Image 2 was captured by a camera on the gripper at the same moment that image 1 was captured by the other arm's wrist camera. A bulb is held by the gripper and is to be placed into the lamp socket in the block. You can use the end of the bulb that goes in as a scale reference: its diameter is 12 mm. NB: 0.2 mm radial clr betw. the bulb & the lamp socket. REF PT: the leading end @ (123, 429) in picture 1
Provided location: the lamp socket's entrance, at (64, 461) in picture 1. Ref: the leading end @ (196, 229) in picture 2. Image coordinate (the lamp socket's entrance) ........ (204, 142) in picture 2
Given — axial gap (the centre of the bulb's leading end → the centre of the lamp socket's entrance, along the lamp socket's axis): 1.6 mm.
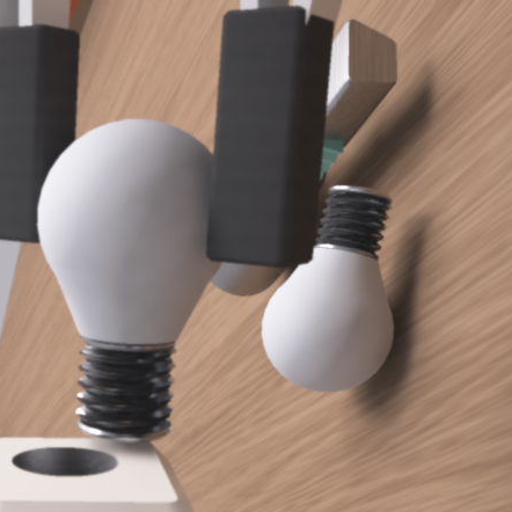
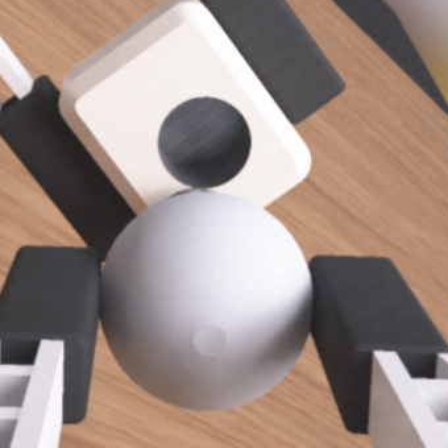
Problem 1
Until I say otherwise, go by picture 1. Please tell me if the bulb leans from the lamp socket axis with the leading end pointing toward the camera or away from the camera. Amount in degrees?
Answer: 1° away

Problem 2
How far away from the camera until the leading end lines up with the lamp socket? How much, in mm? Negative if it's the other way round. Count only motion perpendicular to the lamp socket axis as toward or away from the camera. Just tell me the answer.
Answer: -9

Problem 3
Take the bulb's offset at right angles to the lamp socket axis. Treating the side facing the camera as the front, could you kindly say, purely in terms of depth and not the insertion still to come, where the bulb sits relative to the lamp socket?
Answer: Behind it

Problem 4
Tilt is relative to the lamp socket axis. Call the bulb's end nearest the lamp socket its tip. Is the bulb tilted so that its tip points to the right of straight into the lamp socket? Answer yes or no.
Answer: no

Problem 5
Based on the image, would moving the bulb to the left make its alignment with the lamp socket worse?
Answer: No

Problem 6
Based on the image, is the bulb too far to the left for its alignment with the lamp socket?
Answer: No
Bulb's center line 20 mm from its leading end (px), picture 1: (132, 269)
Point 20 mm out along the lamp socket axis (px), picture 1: (67, 289)
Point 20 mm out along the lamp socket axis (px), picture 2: (219, 181)
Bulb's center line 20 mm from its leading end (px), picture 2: (202, 280)
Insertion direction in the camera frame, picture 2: [-0.03, -0.16, 0.99]
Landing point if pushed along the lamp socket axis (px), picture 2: (195, 226)
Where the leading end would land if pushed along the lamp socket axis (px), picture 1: (122, 442)
